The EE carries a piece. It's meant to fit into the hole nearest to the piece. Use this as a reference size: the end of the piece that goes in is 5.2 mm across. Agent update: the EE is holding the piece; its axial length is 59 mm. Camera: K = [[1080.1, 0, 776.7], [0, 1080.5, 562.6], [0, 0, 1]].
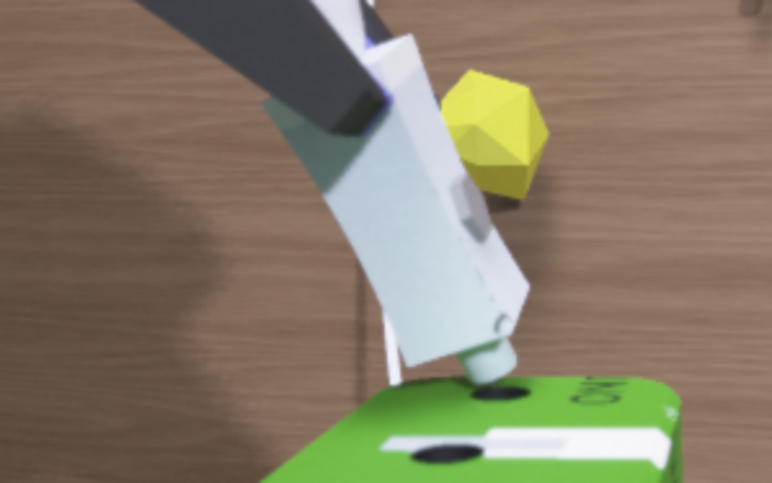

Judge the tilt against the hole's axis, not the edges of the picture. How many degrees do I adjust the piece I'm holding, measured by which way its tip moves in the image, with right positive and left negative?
-20°

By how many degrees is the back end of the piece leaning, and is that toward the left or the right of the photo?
20°, toward the left.

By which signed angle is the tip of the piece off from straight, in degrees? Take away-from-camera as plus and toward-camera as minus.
+8°

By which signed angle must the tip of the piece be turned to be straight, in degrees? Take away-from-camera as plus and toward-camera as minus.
-8°

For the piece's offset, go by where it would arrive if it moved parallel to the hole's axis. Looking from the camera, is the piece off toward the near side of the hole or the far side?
Far side
